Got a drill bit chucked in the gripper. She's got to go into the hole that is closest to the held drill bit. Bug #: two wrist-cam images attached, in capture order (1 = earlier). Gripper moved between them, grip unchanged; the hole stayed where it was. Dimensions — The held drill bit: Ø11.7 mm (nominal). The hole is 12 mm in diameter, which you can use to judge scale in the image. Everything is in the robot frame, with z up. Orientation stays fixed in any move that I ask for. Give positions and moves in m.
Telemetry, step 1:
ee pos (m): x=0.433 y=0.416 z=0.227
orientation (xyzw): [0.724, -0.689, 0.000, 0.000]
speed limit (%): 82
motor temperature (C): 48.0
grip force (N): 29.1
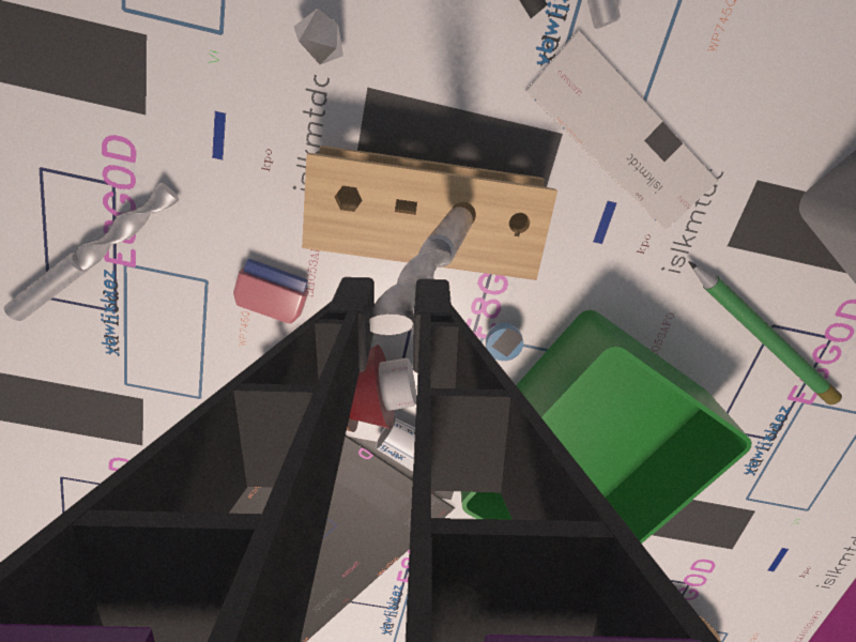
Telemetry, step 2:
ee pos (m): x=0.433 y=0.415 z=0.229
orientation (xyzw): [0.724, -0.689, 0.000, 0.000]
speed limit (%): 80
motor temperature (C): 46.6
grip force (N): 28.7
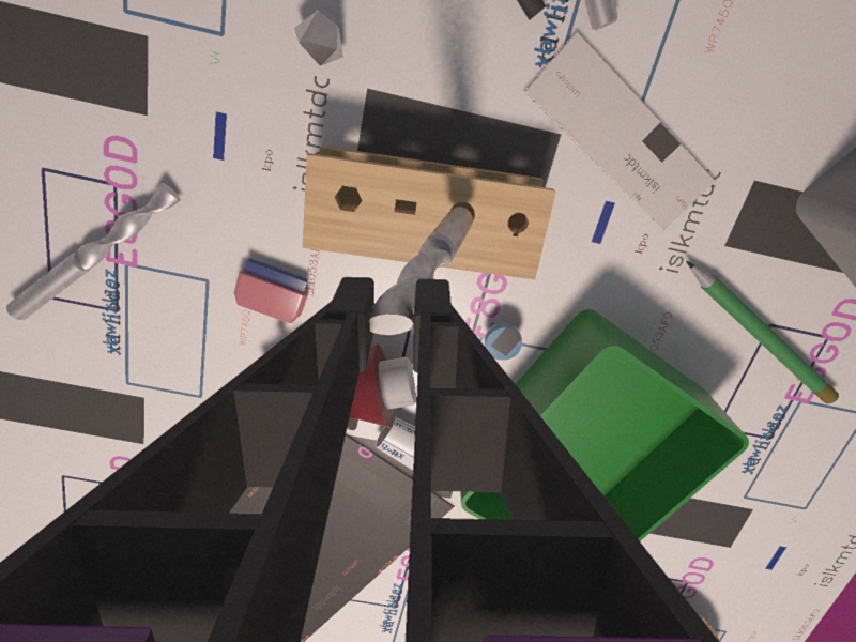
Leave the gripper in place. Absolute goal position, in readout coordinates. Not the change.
x=0.433 y=0.415 z=0.229

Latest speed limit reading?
80%
